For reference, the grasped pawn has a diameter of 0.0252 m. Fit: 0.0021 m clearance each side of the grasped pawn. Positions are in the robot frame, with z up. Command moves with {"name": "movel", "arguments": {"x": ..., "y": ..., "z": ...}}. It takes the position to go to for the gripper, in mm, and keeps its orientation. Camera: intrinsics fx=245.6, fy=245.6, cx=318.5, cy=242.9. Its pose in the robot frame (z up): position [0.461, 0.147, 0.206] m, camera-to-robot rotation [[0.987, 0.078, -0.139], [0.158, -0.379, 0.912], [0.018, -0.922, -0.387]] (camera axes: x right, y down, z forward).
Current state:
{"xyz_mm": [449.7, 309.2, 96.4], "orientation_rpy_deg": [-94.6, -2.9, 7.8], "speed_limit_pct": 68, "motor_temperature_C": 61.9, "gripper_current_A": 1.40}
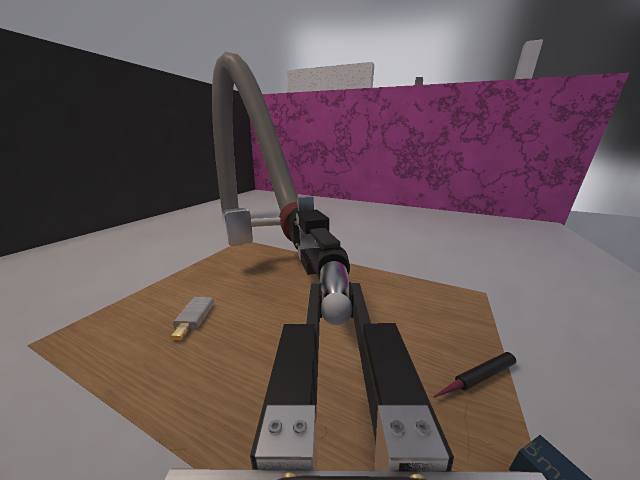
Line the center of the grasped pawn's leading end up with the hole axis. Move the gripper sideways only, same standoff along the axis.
{"name": "movel", "arguments": {"x": 450.1, "y": 309.2, "z": 96.3}}
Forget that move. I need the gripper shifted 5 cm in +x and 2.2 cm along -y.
{"name": "movel", "arguments": {"x": 499.7, "y": 287.2, "z": 96.4}}
